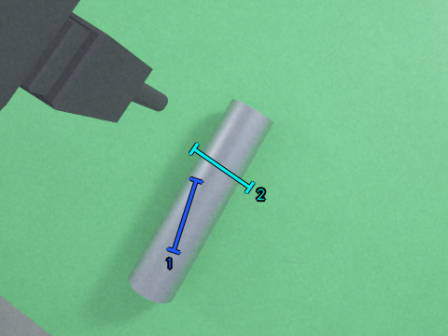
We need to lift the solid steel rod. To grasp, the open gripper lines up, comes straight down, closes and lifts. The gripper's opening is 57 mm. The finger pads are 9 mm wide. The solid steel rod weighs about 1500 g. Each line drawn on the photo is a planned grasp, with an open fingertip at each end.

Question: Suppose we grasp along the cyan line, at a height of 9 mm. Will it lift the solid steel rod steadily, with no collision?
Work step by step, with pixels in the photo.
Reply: Open fingertips: (193, 148) and (249, 187)
Way in: clear.
The fingers overlap it by 31 mm from their tips.
Width at the pads: 39 mm
Once gripped, the pads press on it about 5° from head-on.
Weight: about 1500 g
Center of mass: (203, 196), 26 mm horizontally from the middle of where it's gripped
That's more twist than the pads can resist.
Answer: No.
